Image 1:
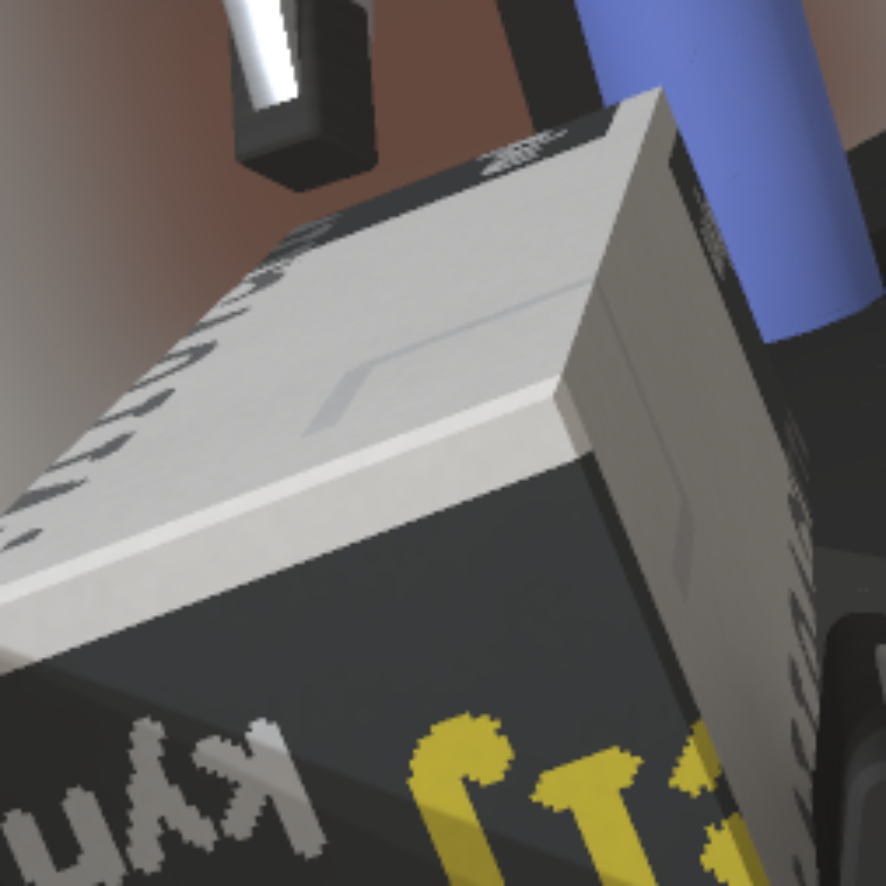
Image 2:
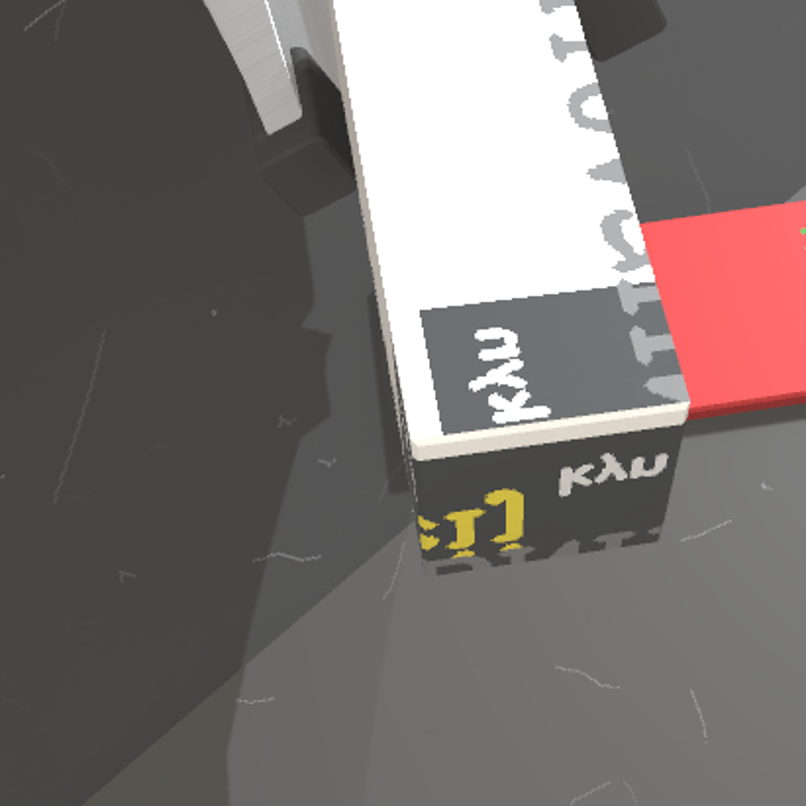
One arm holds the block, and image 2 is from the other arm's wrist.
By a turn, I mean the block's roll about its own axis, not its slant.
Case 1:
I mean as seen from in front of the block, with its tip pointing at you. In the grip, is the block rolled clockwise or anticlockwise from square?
clockwise
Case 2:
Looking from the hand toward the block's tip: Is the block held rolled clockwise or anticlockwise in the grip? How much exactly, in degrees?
26.4° anticlockwise
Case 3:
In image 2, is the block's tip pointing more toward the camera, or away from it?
toward
